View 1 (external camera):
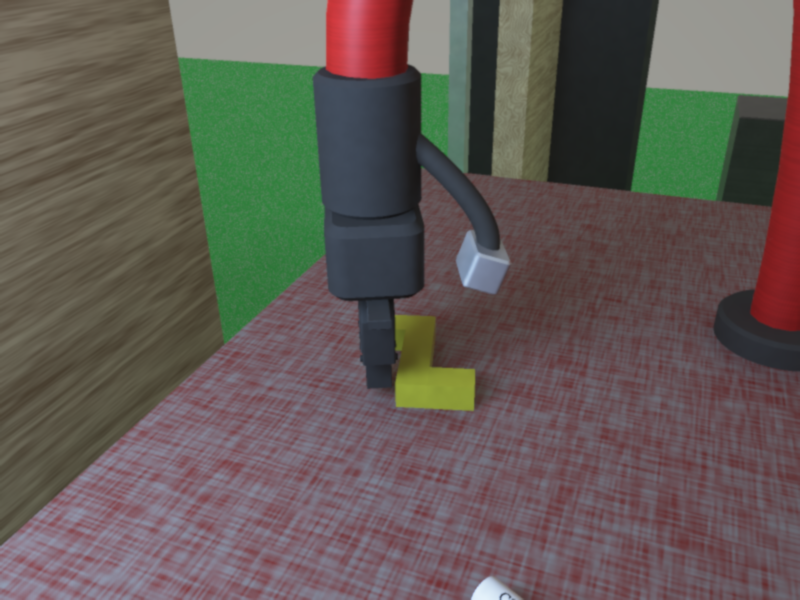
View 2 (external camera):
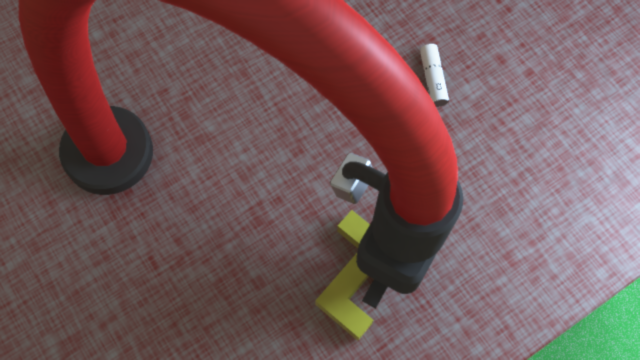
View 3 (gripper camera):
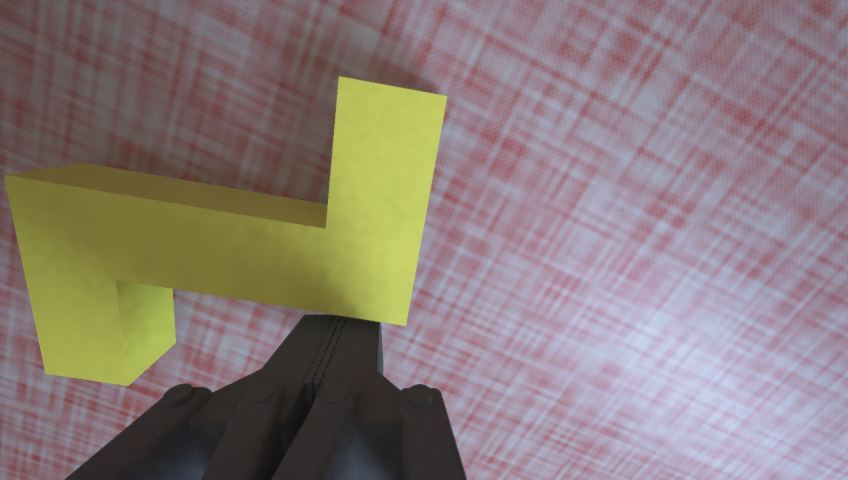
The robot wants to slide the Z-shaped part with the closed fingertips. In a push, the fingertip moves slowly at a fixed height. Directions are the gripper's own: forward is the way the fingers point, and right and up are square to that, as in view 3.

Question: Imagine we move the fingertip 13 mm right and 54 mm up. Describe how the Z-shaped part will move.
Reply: It slides, and turns counterclockwise by about 45° (seen from above).

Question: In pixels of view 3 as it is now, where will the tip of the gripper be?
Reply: (380, 134)

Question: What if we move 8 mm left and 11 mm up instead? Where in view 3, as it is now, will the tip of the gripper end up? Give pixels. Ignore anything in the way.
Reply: (311, 308)
